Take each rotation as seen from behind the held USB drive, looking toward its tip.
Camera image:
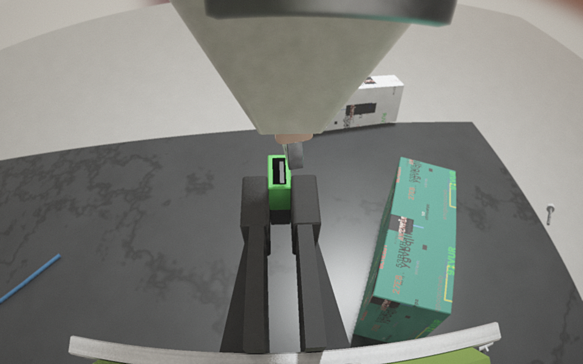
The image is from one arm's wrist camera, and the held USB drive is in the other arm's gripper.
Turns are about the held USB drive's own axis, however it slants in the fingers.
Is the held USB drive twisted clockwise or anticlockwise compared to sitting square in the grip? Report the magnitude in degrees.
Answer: anticlockwise, 9°
